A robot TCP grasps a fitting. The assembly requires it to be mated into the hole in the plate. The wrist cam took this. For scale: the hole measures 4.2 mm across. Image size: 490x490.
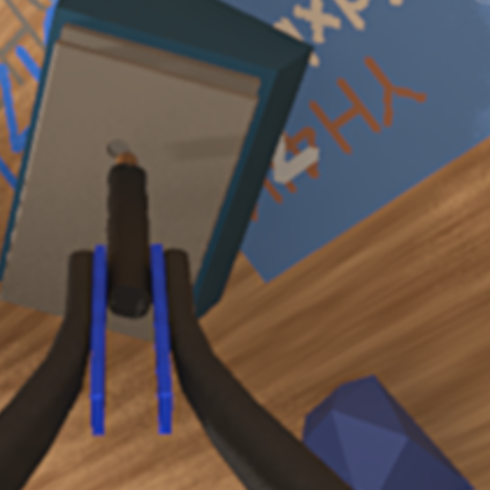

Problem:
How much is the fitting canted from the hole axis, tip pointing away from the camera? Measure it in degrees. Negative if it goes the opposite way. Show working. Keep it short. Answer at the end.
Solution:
Tip at [127, 161]
30 mm back along its center line: [128, 244]
If it were straight, that would be at [100, 256]
The difference has a component of 17.5 px towards the camera
At about 5.12 px/mm, that's 17.5 / 5.12 = 3.4 mm
Its tail end leans asin(3.4 / 30) = 7° that way, so its tip points away from the camera
Answer: 7

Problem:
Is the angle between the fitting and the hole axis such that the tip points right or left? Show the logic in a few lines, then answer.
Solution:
Tip at [127, 161]
30 mm back along its center line: [128, 244]
If it were straight, that would be at [100, 256]
The difference has a component of 23.8 px right
At about 6.32 px/mm, that's 23.8 / 6.32 = 3.8 mm
Its tail end leans asin(3.8 / 30) = 7° that way, so its tip points left
Answer: left

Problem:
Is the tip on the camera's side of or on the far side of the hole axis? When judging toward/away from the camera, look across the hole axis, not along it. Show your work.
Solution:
Tip at [127, 161], hole at [118, 149]
Gap along the axis ≈ 1.8 mm
Pushed straight in, it lands at [128, 156]
Its miss has a component of 3.6 px away from the camera
Scale that way ≈ 4.74 px/mm
Offset = 3.6 / 4.74 = 0.8 mm
Answer: far side

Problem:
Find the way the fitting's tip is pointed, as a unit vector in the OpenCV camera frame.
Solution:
[-0.02, -0.50, 0.87]

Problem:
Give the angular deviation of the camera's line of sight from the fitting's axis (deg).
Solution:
26 degrees

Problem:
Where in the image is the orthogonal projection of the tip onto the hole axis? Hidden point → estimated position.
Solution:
[116, 154]

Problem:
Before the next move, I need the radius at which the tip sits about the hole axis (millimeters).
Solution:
2.2 mm
